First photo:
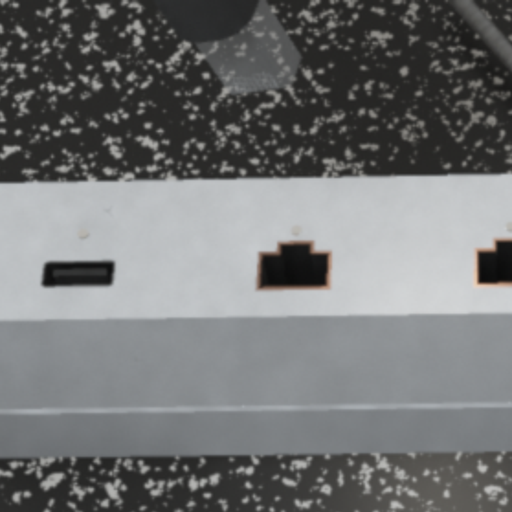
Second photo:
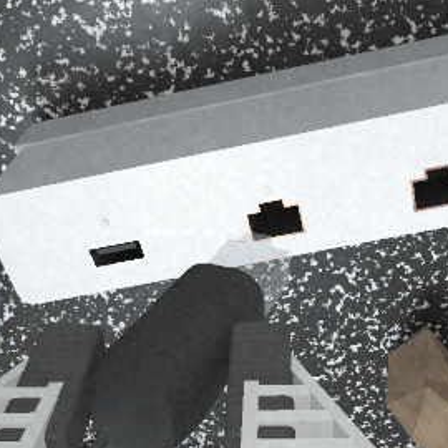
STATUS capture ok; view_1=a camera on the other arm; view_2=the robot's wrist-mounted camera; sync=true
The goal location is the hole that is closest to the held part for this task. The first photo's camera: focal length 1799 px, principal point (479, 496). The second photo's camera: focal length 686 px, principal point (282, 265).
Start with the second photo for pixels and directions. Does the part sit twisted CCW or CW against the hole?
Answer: It sits twisted 12° CW.

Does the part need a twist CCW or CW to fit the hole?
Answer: It needs a 12° twist CCW.

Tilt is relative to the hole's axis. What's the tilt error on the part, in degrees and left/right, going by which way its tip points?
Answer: 21° right

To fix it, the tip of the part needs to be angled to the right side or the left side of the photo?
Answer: It needs to be angled to the left side.

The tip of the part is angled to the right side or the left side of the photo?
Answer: It is angled to the right side.

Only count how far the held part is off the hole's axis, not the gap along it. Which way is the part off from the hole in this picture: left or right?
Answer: left

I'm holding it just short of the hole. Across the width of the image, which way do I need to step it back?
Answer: To the right.

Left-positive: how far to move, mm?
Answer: -3.2 mm

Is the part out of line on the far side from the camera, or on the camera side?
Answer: On the camera side, 12.3 mm.

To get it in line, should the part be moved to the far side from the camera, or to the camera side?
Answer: To the far side from the camera, 12.3 mm.

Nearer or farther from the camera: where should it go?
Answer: farther

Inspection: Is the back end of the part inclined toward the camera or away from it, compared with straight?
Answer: The back end is inclined 2° toward the camera.

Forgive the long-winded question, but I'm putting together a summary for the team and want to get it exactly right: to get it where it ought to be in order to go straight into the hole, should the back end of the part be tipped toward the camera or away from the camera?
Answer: Away
